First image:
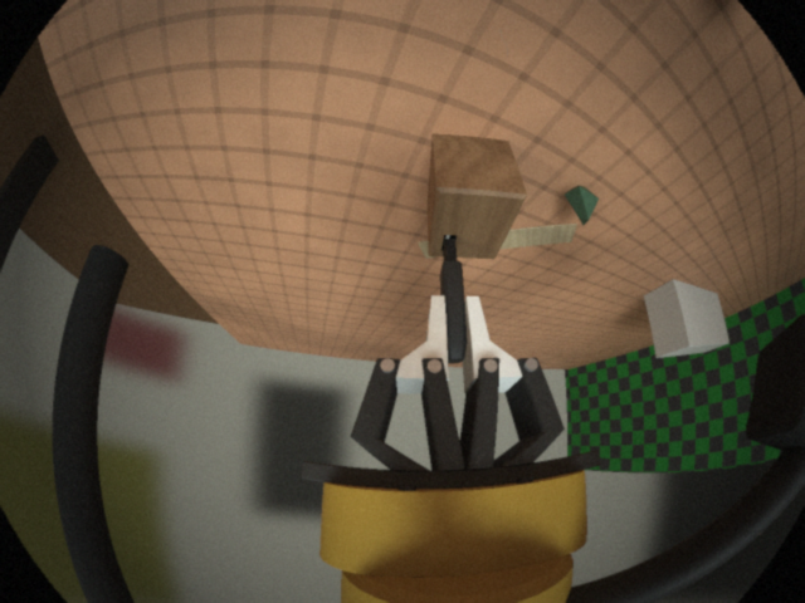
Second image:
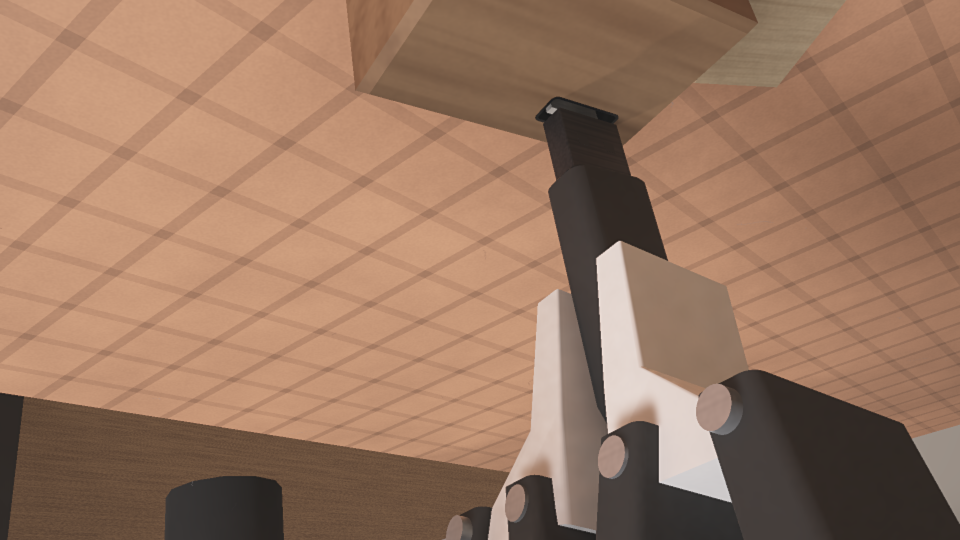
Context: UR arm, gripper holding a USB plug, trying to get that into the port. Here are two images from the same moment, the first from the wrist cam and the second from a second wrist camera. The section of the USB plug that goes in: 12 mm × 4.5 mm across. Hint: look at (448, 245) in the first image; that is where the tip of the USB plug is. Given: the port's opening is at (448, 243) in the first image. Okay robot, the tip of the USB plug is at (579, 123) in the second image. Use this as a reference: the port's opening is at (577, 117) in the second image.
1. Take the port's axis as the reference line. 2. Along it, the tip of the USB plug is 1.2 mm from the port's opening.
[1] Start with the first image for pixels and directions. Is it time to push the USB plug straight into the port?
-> Yes. It's lined up and straight, so guide it straight in.
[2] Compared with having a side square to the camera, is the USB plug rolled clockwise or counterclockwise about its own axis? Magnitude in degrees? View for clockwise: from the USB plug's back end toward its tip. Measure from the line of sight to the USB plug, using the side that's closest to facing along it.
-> 9° clockwise
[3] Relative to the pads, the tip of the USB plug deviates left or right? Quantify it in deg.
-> 0°
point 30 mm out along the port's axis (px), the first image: (451, 303)
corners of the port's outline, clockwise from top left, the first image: (444, 235), (456, 235), (452, 250), (441, 250)
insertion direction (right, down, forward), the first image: [0.03, -0.93, 0.37]
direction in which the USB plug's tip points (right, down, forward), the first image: [0.02, -0.93, 0.38]
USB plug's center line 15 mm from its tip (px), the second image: (600, 201)
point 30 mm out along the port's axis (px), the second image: (620, 281)
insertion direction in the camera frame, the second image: [-0.15, -0.87, 0.46]
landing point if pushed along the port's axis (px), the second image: (578, 117)
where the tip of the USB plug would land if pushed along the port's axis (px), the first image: (448, 243)
